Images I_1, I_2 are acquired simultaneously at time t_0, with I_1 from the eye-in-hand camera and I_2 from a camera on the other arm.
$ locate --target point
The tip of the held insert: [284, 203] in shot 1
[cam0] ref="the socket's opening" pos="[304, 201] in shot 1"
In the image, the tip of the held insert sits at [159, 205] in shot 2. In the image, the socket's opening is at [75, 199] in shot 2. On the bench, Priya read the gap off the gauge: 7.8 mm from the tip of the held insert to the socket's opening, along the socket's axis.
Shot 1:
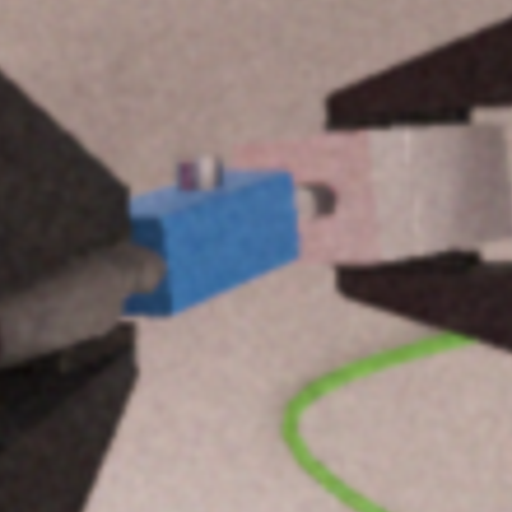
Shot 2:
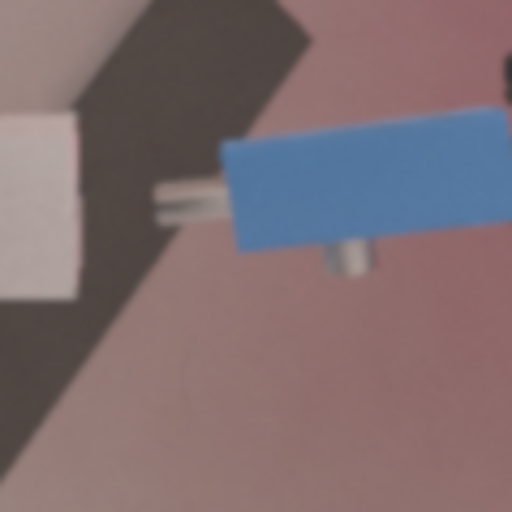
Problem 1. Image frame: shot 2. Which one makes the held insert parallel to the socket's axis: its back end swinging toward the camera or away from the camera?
away
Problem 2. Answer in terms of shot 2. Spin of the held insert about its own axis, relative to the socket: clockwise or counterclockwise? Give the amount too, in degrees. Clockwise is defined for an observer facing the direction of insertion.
clockwise, 5°
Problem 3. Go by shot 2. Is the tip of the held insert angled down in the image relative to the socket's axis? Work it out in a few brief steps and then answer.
Tip at [159, 205]
20 mm back along its center line: [383, 176]
If it were straight, that would be at [384, 202]
The difference has a component of 25.7 px up in the image
At about 11.18 px/mm, that's 25.7 / 11.18 = 2.3 mm
Its back end leans asin(2.3 / 20) = 7° that way, so its tip points down in the image
Answer: yes
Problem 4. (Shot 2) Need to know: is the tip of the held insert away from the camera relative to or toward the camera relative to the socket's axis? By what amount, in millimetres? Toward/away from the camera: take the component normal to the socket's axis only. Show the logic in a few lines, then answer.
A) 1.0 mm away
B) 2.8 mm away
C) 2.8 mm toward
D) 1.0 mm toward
Shot 2: tip at [159, 205], socket at [75, 199]
Shot 1: tip at [284, 203], socket at [304, 201]
Let g be the gap along the axis, d the offset away from shot 2's camera, and s the offset downward in shot 2
s ≈ 0.6 mm
In shot 2 it looks 7.7 mm out along the axis: 1.0 g + 0.03 d = 7.7
In shot 1 it looks 2.2 mm out along the axis: 0.58 g + 0.8 d - 0.16 s = 2.2
Solving: g = 7.8 mm, d = -2.8 mm
Answer: C
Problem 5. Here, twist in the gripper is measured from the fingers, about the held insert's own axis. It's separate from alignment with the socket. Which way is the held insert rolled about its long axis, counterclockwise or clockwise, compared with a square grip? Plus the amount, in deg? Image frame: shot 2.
0°
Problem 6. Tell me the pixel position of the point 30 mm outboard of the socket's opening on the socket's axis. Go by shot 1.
[129, 221]
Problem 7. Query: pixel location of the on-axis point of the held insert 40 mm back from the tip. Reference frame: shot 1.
[57, 291]
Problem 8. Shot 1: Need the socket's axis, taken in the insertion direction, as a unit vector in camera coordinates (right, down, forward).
[0.65, 0.01, 0.76]
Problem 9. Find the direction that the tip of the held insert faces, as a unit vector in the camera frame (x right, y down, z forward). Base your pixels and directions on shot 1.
[0.57, -0.11, 0.82]
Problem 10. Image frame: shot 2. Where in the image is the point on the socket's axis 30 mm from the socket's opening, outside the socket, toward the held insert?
[403, 195]
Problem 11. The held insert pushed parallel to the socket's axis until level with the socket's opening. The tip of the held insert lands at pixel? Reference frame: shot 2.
[74, 206]
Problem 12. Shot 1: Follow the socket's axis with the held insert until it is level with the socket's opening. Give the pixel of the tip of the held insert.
[325, 198]
